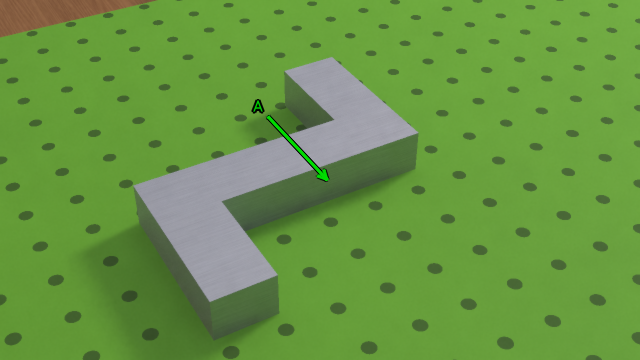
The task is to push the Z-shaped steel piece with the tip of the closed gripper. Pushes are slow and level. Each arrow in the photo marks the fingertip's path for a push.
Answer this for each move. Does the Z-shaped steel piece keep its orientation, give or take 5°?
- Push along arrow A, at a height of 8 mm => No
